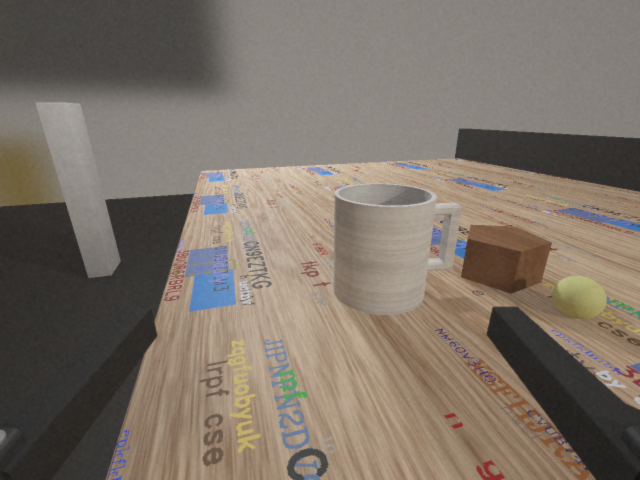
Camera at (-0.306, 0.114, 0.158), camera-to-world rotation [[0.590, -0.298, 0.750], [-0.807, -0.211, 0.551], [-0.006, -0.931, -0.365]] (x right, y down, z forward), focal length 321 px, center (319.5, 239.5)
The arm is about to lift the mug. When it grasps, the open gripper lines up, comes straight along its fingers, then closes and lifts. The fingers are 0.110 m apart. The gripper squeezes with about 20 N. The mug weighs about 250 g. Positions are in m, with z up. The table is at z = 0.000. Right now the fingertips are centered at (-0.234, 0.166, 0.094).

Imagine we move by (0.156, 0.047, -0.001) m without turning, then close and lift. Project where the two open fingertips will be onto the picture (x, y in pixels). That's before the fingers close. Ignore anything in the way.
(319, 202) and (461, 202)

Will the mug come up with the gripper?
No.
